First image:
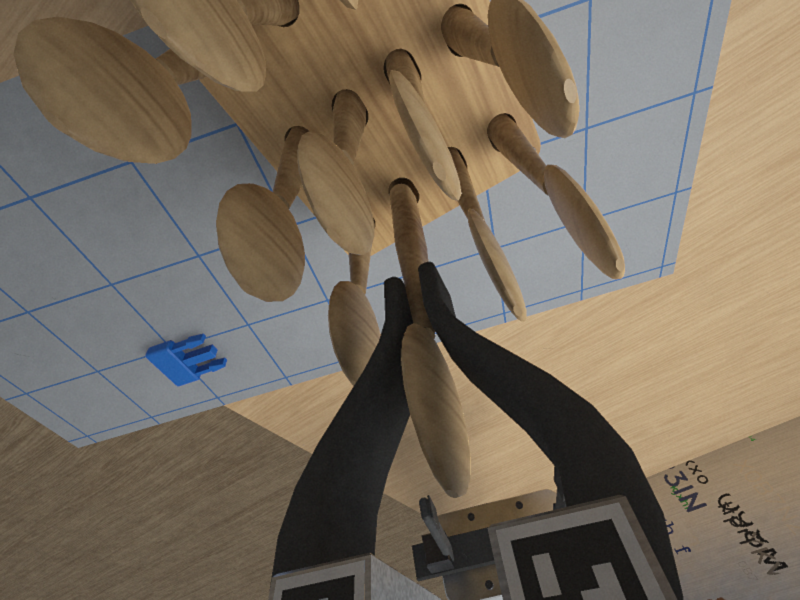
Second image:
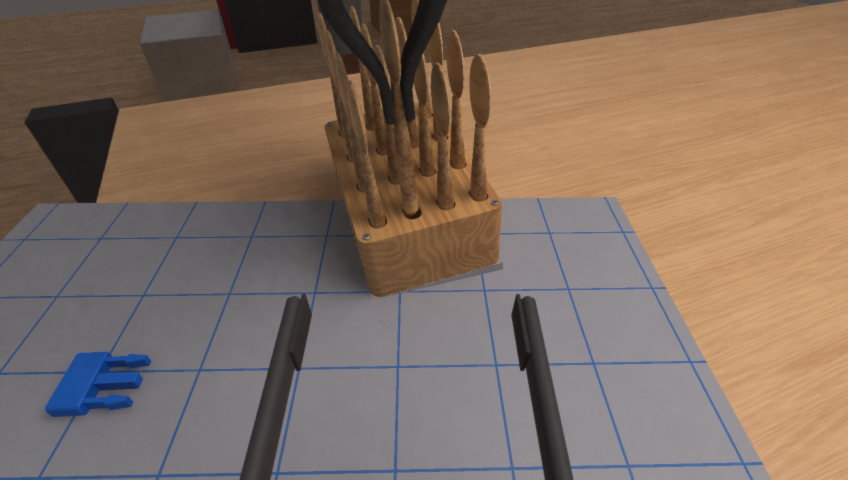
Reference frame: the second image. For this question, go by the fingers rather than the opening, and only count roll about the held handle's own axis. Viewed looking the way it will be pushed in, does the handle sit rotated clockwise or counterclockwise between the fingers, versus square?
counterclockwise

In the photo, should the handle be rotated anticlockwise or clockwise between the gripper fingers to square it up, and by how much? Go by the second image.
It should be rotated 6° clockwise between the fingers.

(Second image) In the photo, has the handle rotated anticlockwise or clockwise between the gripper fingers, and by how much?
It has rotated 6° anticlockwise between the fingers.
